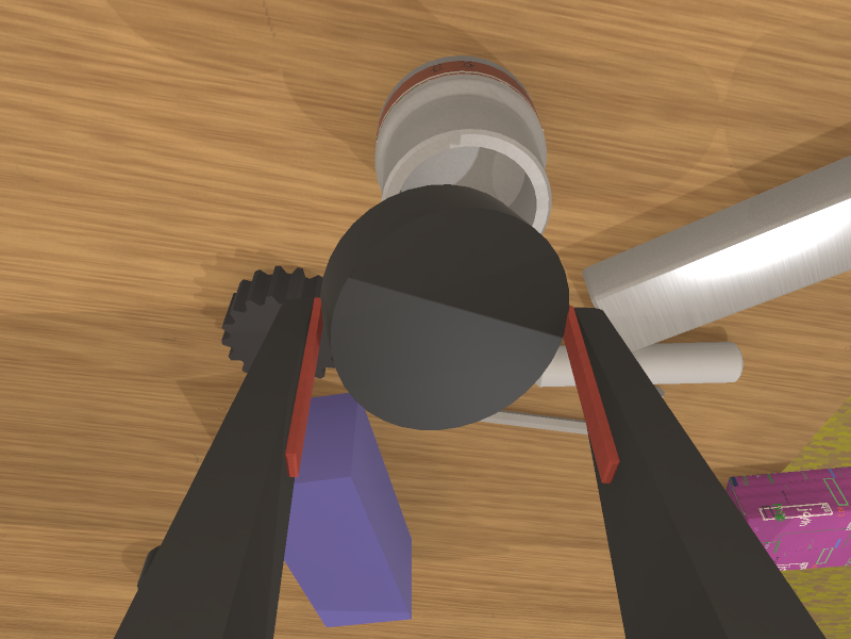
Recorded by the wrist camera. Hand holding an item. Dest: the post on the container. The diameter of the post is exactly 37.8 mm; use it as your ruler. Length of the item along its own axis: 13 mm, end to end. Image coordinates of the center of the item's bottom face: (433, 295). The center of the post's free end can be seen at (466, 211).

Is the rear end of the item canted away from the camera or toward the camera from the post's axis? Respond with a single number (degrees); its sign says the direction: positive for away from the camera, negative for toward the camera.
-11
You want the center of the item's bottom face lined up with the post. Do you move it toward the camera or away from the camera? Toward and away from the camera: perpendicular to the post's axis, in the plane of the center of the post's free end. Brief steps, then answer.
Leading end at (433, 295), post at (466, 211)
Gap along the axis ≈ 29.9 mm
Pushed straight on, it lands at (430, 211)
Its miss has a component of 4.0 px toward the camera
Scale that way ≈ 3.94 px/mm
Offset = 4.0 / 3.94 = 1.0 mm
Final answer: away
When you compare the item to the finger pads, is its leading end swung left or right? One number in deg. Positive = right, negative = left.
-14
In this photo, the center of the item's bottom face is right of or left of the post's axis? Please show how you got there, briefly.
Leading end at (433, 295), post at (466, 211)
Gap along the axis ≈ 29.9 mm
Pushed straight on, it lands at (430, 211)
Its miss has a component of 36.1 px left
Scale that way ≈ 4.53 px/mm
Offset = 36.1 / 4.53 = 8.0 mm
Final answer: left
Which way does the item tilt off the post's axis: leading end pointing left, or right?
left
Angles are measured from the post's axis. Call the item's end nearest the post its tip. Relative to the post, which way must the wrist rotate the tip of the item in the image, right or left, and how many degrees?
Right, 16 degrees
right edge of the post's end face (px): (548, 204)
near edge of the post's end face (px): (461, 134)
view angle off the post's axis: 31°
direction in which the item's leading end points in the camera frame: [-0.27, -0.45, 0.85]
